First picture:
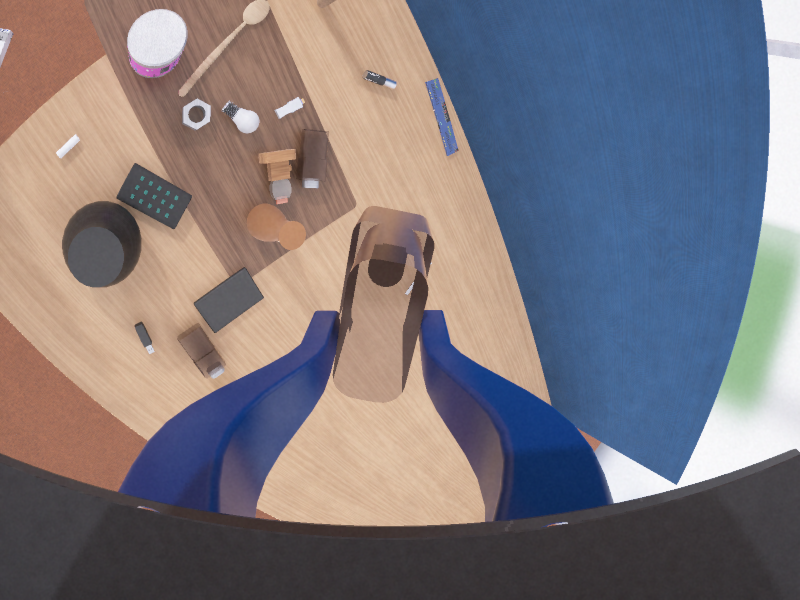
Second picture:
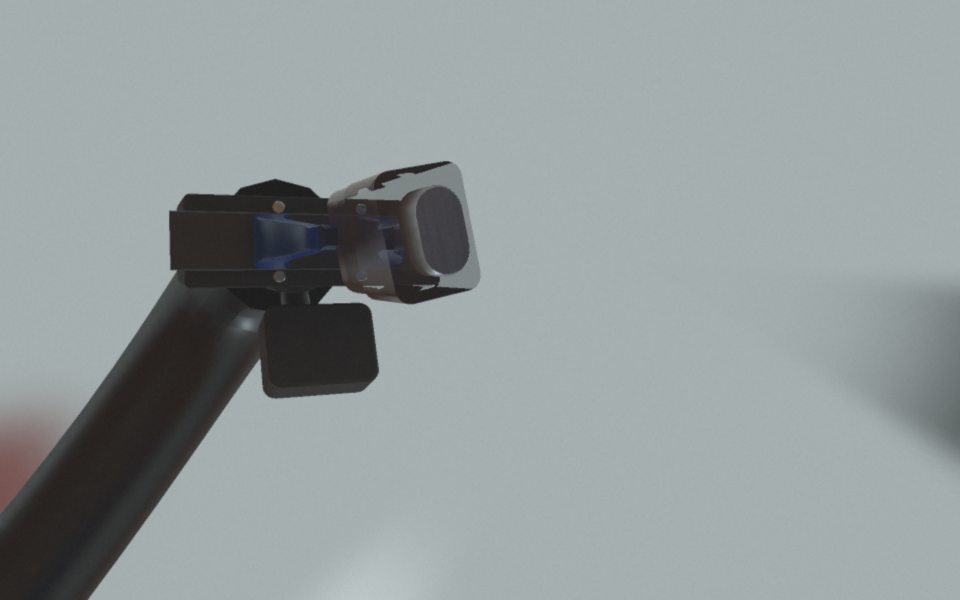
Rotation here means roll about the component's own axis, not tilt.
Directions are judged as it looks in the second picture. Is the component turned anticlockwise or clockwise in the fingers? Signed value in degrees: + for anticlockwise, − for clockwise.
12
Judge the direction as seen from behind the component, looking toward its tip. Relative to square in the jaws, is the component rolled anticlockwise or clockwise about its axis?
Clockwise
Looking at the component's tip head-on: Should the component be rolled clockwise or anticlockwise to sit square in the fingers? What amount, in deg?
Clockwise, 12°
